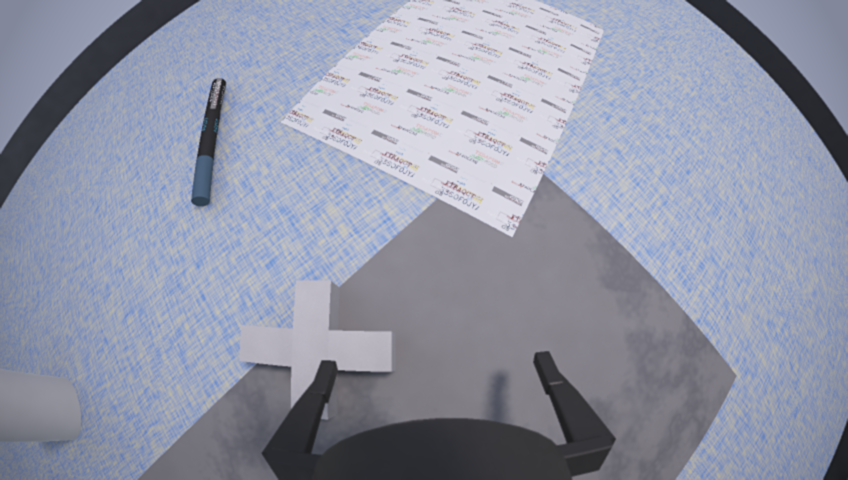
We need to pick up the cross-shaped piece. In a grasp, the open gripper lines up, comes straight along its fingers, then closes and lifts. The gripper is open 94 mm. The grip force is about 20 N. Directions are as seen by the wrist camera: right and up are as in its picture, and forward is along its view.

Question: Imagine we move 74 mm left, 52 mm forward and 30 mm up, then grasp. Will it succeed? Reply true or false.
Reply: true

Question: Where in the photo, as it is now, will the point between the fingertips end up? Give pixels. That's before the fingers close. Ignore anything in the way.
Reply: (314, 284)

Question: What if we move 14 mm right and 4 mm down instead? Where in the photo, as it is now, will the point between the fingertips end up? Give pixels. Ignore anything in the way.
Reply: (465, 372)

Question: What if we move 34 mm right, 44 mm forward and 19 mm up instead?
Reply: (491, 307)

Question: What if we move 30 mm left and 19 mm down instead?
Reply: (373, 399)

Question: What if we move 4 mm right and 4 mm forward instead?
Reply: (443, 362)

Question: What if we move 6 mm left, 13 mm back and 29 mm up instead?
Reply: (422, 310)
